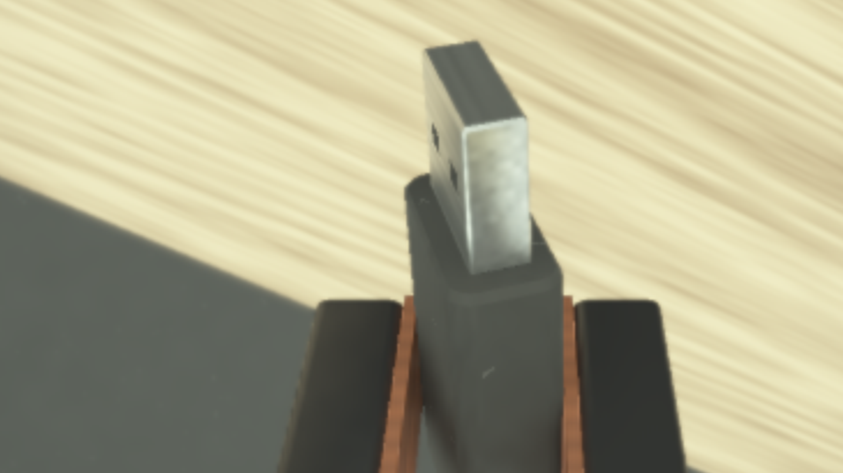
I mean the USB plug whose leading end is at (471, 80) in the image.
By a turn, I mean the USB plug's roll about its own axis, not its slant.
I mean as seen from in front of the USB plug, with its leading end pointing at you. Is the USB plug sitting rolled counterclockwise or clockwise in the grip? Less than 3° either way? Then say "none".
Counterclockwise
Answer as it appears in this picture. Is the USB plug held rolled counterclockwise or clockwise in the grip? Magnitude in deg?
Counterclockwise, 17°
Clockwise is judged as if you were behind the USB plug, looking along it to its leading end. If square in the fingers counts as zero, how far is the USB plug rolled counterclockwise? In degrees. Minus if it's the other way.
-17
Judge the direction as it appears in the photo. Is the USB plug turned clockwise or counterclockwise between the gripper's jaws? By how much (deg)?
Counterclockwise, 17°
